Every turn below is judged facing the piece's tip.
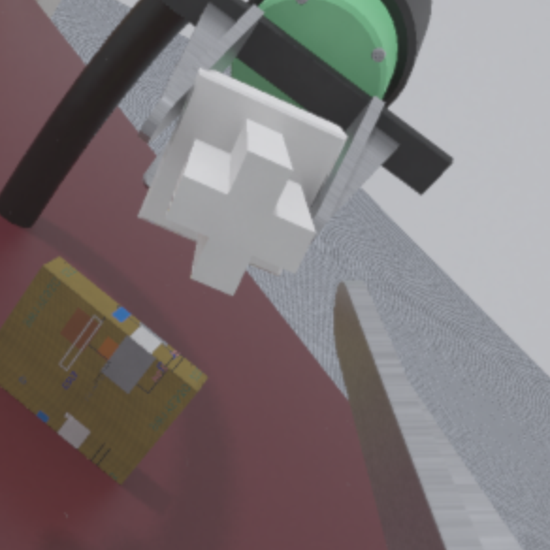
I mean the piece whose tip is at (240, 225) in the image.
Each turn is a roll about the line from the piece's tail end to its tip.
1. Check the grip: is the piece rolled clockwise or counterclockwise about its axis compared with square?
counterclockwise
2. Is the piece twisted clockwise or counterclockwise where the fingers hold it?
counterclockwise
